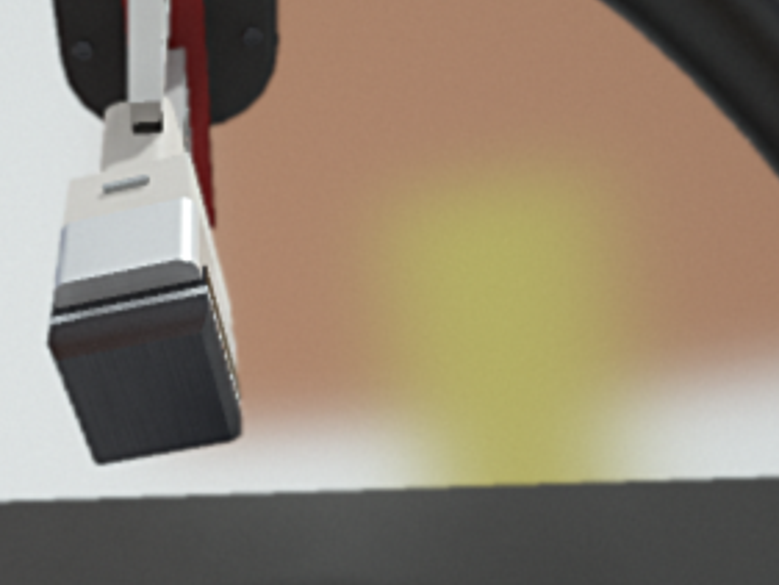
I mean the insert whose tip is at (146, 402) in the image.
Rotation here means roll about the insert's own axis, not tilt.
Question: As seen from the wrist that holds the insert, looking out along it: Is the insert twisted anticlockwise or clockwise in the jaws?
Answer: Clockwise
